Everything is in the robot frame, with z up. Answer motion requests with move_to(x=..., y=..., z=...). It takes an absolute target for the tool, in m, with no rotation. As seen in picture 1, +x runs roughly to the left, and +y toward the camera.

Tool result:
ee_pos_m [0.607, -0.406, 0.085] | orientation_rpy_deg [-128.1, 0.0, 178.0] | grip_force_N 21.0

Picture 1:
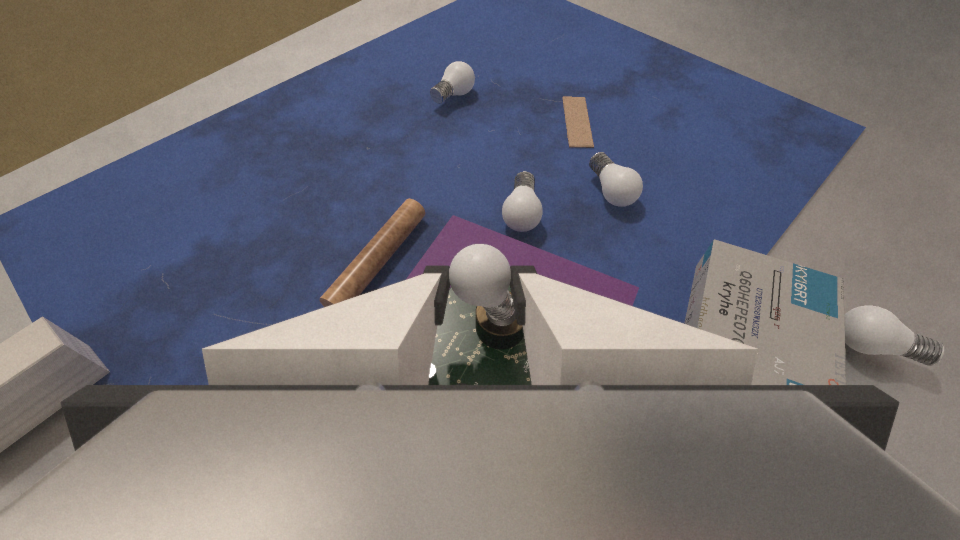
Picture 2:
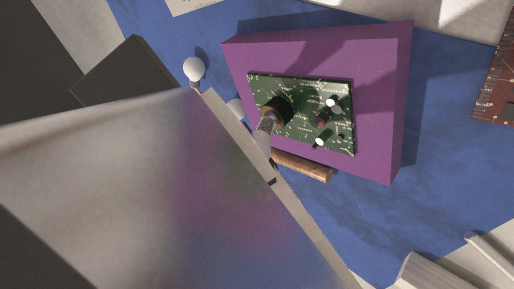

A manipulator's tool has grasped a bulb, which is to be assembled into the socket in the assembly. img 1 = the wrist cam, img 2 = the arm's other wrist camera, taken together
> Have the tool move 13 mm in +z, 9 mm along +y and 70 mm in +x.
move_to(x=0.677, y=-0.397, z=0.098)
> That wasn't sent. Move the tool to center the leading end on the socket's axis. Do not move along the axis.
move_to(x=0.607, y=-0.406, z=0.085)
